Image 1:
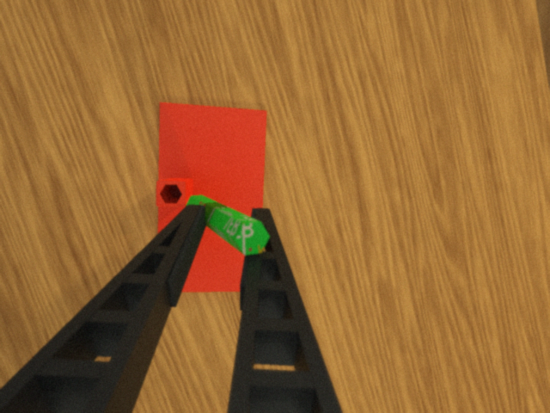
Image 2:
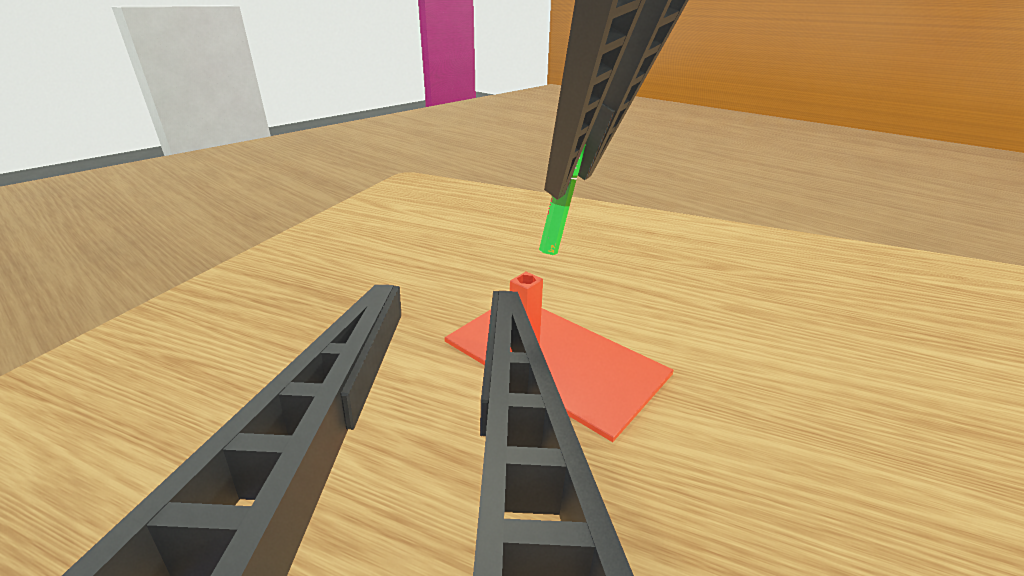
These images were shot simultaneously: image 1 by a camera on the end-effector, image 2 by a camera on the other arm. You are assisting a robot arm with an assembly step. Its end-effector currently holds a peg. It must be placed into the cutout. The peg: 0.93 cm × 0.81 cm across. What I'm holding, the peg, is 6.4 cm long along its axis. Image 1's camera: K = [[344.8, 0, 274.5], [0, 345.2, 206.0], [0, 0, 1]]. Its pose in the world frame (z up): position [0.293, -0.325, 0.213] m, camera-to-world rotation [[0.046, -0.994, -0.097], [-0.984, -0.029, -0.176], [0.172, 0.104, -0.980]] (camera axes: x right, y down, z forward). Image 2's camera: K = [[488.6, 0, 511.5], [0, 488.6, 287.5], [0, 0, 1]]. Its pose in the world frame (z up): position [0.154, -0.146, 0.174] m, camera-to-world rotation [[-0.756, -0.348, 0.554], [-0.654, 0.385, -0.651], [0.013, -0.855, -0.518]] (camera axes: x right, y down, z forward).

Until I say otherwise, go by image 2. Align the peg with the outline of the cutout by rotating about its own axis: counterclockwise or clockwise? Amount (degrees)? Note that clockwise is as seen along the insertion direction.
4° clockwise

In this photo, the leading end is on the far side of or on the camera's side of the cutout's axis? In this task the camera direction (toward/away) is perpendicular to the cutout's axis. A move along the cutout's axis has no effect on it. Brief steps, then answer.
Leading end at [548, 252], cutout at [526, 279]
Gap along the axis ≈ 11.5 mm
Pushed straight in, it lands at [546, 272]
Its miss has a component of 7.5 px away from the camera
Scale that way ≈ 1.01 px/mm
Offset = 7.5 / 1.01 = 7.4 mm
=> far side

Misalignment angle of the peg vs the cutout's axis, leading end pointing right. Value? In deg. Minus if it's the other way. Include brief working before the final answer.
Leading end at [548, 252]
20 mm back along its center line: [558, 211]
If it were straight, that would be at [550, 213]
The difference has a component of 7.9 px right
At about 2.16 px/mm, that's 7.9 / 2.16 = 3.7 mm
Its back end leans asin(3.7 / 20) = 11° that way, so its leading end points left
=> -11

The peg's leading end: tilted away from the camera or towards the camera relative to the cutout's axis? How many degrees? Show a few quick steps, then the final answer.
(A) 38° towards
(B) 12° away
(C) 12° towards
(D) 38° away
If it were straight, the peg would be seen about 63° from end-on
It's seen about 75° from end-on
Its back end leans 75 - 63 = 12° away from the camera, so its leading end points towards the camera
=> C
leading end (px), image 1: [196, 204]
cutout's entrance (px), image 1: [170, 194]
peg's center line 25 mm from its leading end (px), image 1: [212, 214]
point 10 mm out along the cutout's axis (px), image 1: [167, 195]
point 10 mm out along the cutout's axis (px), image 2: [527, 261]
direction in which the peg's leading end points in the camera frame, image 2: [-0.21, 0.92, 0.34]
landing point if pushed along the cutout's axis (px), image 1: [198, 202]

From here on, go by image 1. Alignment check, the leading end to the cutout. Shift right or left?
left

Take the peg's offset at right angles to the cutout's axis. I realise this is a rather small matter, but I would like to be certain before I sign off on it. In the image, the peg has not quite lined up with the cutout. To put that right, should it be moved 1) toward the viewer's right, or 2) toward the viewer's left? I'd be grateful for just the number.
2
